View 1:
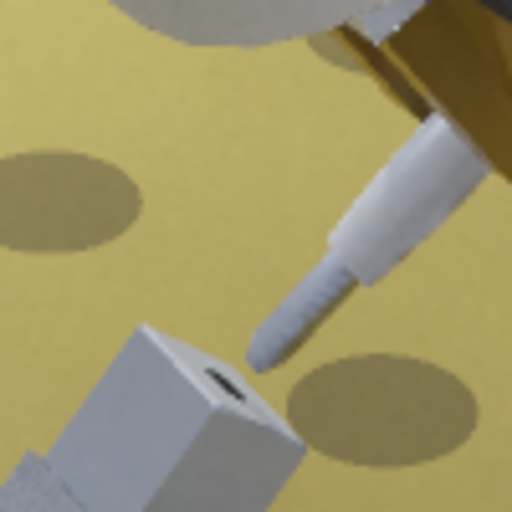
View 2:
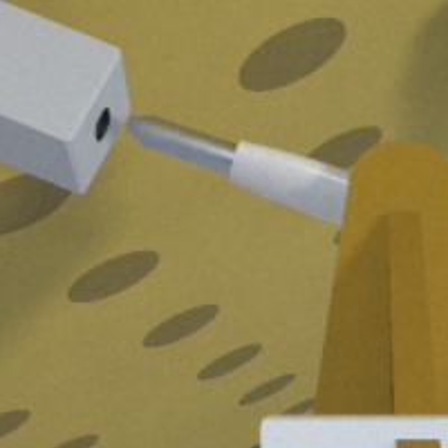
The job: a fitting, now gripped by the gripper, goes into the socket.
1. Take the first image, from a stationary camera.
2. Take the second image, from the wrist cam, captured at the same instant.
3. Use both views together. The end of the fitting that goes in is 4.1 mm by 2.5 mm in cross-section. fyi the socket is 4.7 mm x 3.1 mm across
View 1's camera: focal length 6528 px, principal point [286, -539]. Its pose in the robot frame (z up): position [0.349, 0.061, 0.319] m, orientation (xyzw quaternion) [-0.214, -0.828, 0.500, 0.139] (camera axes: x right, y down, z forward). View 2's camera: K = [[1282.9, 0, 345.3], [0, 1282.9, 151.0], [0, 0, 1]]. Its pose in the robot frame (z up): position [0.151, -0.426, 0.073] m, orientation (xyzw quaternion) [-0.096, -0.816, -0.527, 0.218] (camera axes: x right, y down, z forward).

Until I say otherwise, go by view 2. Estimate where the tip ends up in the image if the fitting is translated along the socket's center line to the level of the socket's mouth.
[108, 115]

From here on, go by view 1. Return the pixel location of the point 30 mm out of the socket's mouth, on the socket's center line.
[444, 78]

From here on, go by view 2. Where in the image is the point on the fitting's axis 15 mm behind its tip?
[269, 172]

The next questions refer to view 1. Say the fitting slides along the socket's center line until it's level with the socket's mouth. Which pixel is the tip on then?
[235, 389]

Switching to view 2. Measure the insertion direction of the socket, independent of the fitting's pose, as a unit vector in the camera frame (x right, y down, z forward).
[-0.92, -0.37, 0.10]

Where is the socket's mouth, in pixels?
[102, 124]

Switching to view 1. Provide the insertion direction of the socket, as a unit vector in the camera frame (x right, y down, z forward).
[-0.58, 0.82, 0.06]

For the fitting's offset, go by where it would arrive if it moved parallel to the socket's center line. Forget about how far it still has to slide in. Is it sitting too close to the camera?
No

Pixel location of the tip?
[251, 366]

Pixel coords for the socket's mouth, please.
[225, 384]

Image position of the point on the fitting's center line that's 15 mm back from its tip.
[380, 230]

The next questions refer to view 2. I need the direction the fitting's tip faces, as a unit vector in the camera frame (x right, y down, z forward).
[-0.95, -0.33, -0.02]

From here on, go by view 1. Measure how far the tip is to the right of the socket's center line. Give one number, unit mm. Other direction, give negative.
+0.8

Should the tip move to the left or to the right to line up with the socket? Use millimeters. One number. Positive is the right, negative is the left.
-0.8

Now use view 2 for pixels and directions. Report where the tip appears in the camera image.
[128, 123]

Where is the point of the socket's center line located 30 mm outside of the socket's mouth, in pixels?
[379, 238]

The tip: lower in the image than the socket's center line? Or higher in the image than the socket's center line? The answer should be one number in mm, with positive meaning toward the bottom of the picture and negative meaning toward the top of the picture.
-1.1

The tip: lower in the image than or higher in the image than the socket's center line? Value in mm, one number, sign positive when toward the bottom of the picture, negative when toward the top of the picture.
-1.1
